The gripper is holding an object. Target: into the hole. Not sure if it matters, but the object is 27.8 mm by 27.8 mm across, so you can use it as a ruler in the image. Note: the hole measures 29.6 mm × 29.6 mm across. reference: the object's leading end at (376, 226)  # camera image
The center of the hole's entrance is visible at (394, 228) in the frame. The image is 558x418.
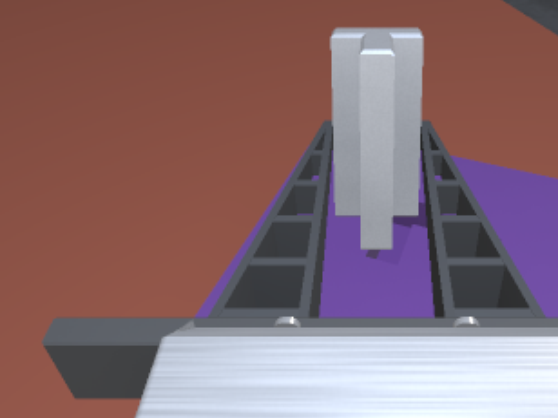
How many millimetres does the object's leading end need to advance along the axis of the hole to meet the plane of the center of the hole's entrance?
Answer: 13.1 mm

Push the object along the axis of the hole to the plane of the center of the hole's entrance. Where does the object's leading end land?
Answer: (376, 252)

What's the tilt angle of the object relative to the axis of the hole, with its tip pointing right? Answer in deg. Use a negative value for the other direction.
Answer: 0

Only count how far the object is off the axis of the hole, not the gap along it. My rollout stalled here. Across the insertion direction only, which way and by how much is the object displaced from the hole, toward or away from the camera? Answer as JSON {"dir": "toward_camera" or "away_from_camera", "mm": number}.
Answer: {"dir": "toward_camera", "mm": 10.8}

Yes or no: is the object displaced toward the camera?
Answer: Yes

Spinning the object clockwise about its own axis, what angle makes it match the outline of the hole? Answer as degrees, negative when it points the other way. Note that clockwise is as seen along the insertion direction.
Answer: 19

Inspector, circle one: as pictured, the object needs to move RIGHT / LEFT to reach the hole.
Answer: Right

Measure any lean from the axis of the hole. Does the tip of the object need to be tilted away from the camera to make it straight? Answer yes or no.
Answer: yes

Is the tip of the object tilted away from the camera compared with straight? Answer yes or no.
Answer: no
